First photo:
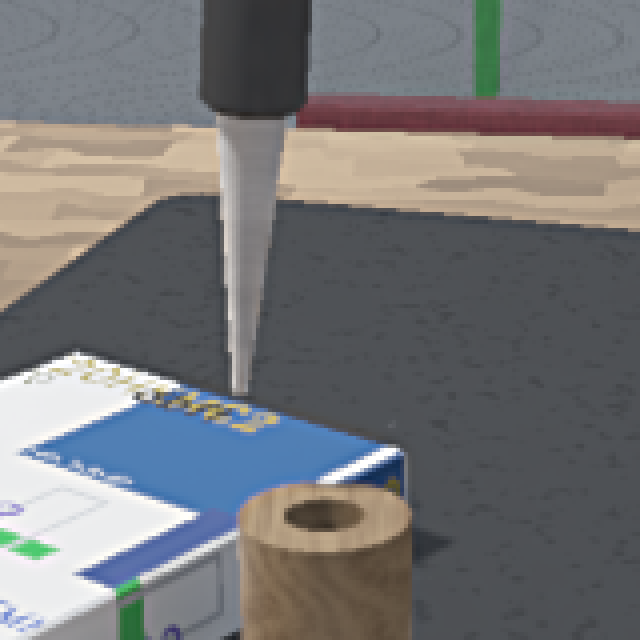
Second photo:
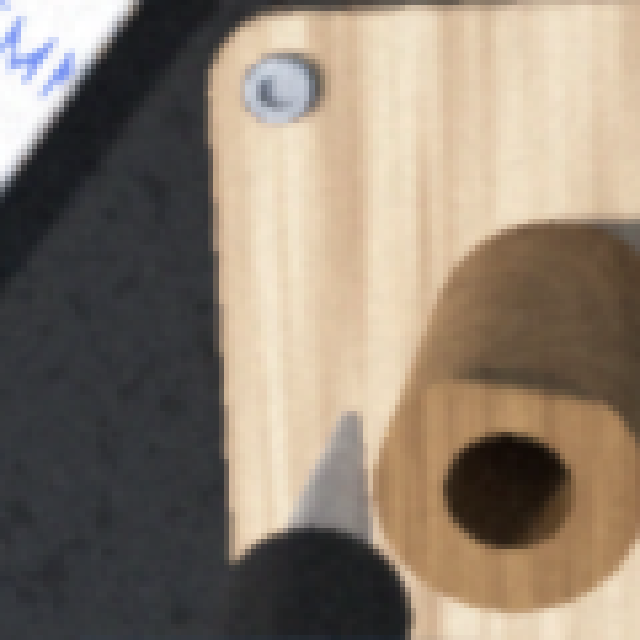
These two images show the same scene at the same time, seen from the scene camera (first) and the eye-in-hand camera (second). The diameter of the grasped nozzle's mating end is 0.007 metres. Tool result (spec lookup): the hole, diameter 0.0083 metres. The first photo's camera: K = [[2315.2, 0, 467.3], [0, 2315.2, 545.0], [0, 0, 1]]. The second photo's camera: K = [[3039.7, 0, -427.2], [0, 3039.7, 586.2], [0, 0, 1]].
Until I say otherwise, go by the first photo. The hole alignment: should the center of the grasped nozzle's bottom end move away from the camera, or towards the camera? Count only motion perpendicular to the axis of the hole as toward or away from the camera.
towards

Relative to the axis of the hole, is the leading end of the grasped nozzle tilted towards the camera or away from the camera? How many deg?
1° away

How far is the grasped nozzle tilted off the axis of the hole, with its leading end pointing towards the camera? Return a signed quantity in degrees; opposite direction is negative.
-1

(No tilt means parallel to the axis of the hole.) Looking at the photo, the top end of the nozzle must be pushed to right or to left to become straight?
left

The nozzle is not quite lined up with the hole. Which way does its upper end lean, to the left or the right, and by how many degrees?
To the right, 4°

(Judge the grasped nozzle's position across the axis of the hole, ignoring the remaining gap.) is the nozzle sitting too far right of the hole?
no

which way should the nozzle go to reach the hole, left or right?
right
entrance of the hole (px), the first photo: x=324, y=515
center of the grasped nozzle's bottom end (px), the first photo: x=240, y=391
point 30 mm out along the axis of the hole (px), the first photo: x=318, y=227
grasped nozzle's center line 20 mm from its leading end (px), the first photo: x=248, y=202
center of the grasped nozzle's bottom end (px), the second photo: x=350, y=420
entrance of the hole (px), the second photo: x=508, y=491
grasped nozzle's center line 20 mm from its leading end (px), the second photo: x=327, y=541
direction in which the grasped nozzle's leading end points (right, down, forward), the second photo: [0.29, -0.40, 0.87]
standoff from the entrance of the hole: 10.0 mm
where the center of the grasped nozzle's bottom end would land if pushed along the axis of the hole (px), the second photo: x=371, y=368
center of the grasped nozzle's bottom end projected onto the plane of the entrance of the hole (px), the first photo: x=243, y=482

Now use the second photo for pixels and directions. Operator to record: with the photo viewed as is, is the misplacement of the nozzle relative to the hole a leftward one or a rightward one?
Leftward
